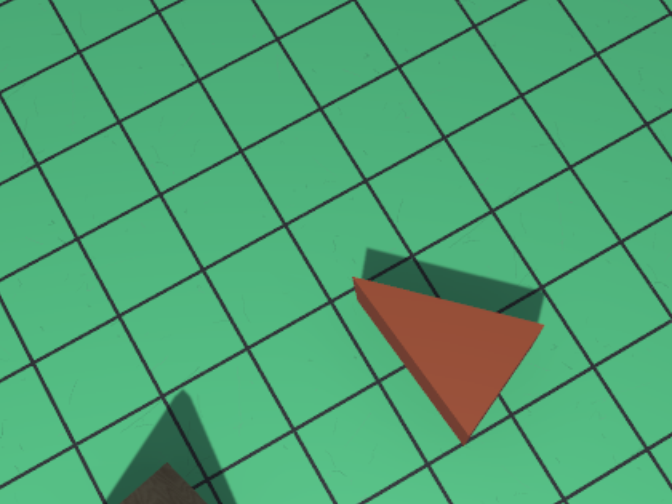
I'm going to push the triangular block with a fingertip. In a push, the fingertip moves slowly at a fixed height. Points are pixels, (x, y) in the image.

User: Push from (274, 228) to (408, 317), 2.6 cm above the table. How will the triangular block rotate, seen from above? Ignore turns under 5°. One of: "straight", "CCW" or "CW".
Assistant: straight
